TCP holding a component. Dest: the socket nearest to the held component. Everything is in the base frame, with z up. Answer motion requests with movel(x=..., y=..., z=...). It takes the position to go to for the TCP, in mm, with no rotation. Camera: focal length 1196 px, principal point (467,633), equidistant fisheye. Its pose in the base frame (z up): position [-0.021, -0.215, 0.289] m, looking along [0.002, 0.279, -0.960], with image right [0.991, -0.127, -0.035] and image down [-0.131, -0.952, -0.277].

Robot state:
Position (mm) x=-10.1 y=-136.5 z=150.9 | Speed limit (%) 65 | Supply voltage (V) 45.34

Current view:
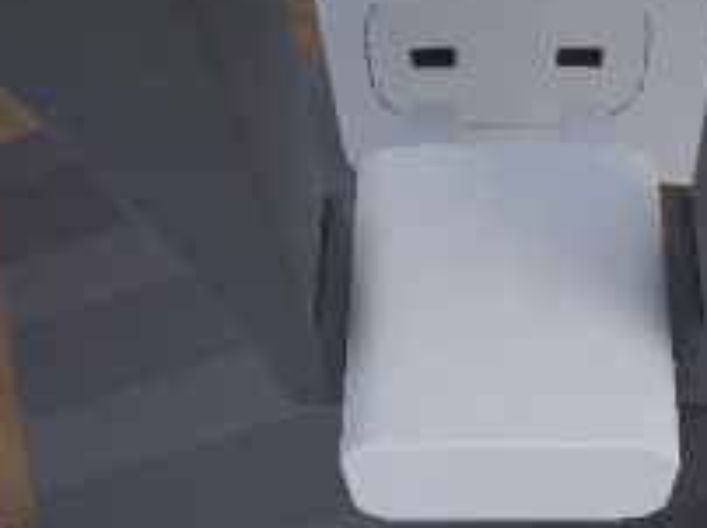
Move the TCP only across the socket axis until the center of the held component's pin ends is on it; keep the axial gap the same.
movel(x=-10.0, y=-136.5, z=151.1)
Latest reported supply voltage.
45.34 V
